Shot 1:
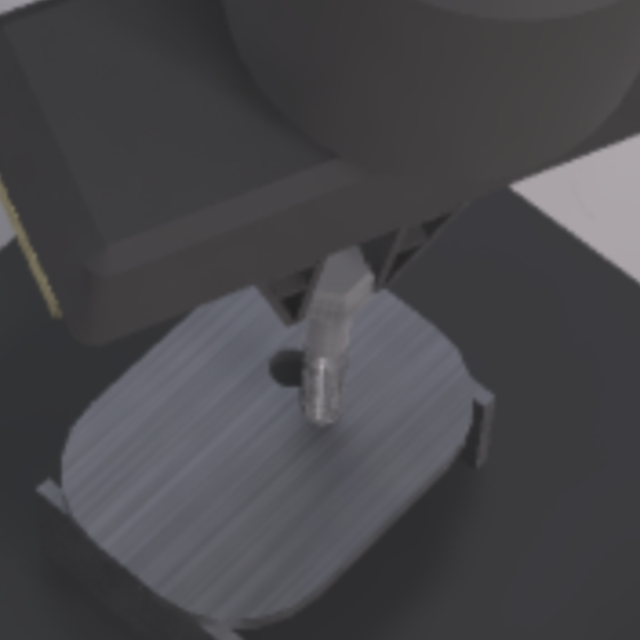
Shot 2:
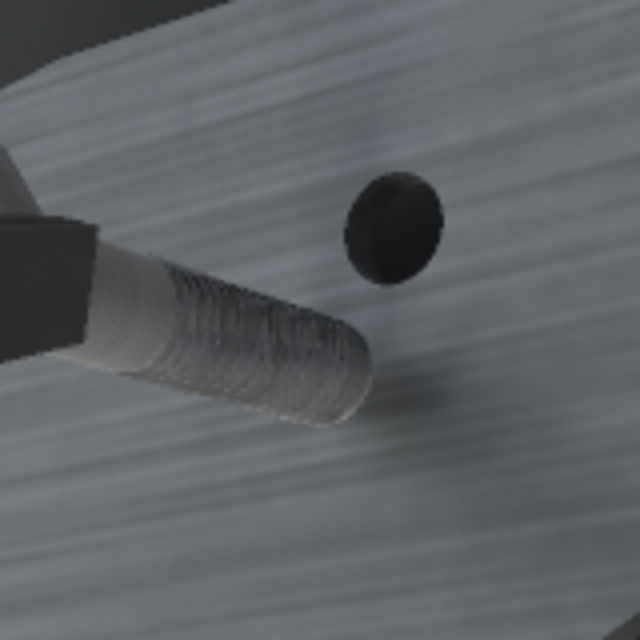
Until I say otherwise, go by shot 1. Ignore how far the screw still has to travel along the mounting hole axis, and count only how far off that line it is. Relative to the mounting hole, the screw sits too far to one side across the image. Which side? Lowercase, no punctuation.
right
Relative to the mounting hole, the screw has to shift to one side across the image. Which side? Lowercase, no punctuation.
left
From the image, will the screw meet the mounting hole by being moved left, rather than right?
Yes
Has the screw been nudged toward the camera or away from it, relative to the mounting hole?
Toward it
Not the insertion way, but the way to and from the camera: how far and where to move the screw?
10 mm farther from the camera
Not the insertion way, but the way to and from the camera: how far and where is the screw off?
10 mm too close to the camera
